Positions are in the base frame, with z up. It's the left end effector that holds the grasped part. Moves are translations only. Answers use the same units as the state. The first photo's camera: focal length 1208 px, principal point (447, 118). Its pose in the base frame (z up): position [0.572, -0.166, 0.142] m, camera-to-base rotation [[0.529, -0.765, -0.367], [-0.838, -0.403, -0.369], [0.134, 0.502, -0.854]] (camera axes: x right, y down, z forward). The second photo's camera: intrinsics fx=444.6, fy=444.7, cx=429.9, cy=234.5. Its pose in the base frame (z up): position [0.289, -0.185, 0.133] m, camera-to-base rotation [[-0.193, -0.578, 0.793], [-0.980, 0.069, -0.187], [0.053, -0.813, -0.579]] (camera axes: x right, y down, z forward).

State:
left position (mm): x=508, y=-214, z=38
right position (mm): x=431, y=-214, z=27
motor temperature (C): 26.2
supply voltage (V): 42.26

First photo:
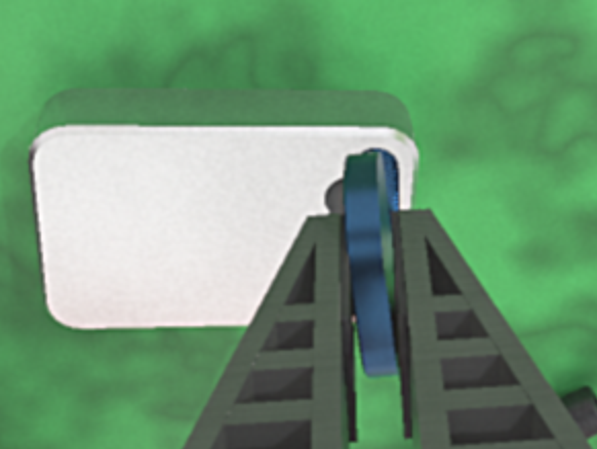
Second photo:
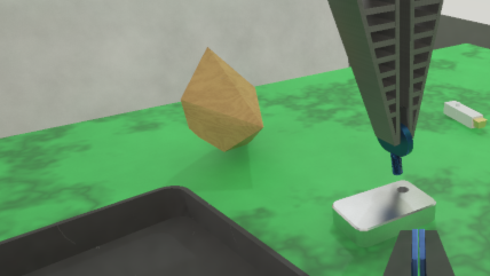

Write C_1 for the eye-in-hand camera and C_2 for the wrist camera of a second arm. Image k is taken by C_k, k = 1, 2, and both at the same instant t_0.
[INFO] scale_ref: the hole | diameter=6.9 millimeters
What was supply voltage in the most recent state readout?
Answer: 42.26 V
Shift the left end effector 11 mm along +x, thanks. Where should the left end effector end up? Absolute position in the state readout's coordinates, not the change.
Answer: x=519, y=-214, z=38
